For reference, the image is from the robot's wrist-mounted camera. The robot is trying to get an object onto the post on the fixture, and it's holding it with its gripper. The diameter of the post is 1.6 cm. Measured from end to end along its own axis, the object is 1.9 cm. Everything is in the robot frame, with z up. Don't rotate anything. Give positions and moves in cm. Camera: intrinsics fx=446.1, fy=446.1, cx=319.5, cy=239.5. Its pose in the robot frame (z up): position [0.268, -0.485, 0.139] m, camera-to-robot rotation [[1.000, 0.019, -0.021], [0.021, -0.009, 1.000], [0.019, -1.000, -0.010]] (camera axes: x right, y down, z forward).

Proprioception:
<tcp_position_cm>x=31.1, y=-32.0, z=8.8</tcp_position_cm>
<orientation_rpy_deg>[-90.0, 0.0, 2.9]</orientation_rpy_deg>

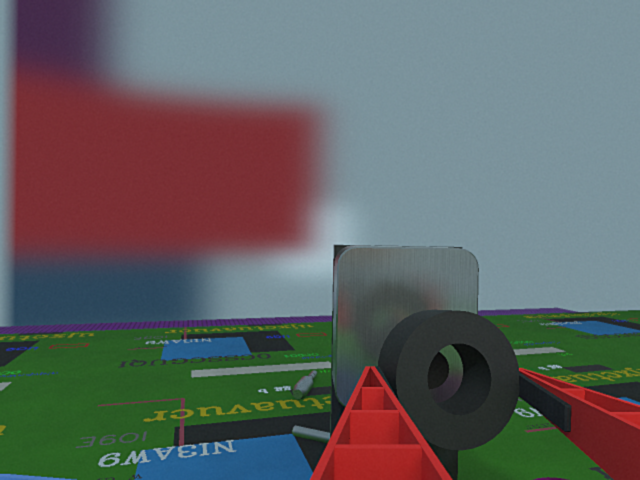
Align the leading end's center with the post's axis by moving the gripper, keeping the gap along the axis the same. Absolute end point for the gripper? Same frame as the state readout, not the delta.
x=31.1, y=-32.0, z=8.6
